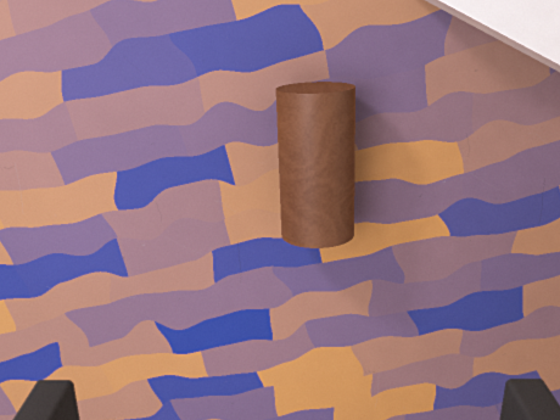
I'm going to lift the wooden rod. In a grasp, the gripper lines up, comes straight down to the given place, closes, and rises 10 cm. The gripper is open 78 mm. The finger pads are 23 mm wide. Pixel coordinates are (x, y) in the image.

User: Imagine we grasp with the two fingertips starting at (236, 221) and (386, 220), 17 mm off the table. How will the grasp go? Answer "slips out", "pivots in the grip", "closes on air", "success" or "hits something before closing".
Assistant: success
